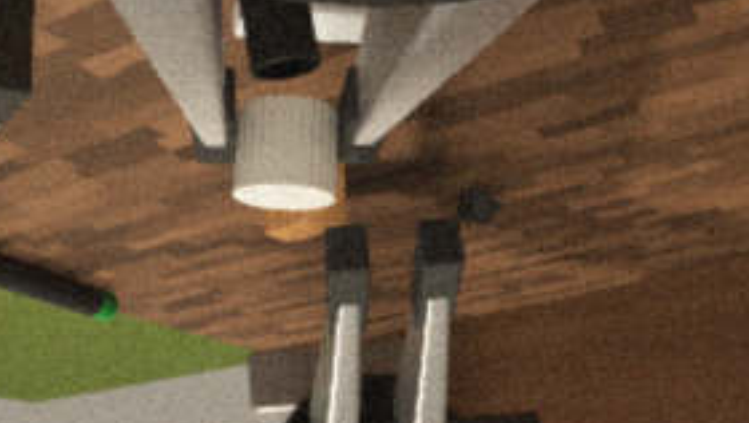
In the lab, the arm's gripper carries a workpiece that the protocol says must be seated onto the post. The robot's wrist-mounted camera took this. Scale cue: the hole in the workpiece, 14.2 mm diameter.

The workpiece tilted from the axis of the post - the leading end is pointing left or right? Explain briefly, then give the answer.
Leading end at x=288, y=112
10 mm back along its center line: x=285, y=163
If it were straight, that would be at x=297, y=164
The difference has a component of 11.0 px left
At about 5.38 px/mm, that's 11.0 / 5.38 = 2.0 mm
Its rear end leans asin(2.0 / 10) = 12° that way, so its leading end points right
Answer: Right
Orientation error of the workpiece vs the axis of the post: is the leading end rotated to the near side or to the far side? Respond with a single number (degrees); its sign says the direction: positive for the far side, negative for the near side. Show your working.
If it were straight, the workpiece would be seen about 75° from end-on
It's seen about 71° from end-on
Its rear end leans 75 - 71 = 4° to the near side, so its leading end points to the far side
Answer: 4
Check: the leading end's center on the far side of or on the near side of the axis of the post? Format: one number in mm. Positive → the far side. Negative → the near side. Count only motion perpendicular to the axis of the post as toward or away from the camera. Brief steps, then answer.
Leading end at x=288, y=112, post at x=286, y=69
Gap along the axis ≈ 5.7 mm
Pushed straight on, it lands at x=283, y=84
Its miss has a component of 14.3 px to the far side
Scale that way ≈ 1.6 px/mm
Offset = 14.3 / 1.6 = 8.9 mm
Answer: 8.9
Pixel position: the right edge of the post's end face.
x=321, y=63
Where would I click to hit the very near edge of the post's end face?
x=284, y=58
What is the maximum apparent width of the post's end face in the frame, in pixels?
71
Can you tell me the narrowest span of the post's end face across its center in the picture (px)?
22
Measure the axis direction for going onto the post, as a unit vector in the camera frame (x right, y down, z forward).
[-0.15, -0.98, 0.11]
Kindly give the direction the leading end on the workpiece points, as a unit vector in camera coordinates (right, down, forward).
[0.07, -0.99, 0.16]
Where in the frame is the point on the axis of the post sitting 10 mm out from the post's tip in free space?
x=295, y=121
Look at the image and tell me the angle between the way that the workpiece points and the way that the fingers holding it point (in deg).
90
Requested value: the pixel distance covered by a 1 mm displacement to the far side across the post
1.7
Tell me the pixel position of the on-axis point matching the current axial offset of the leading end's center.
x=291, y=99
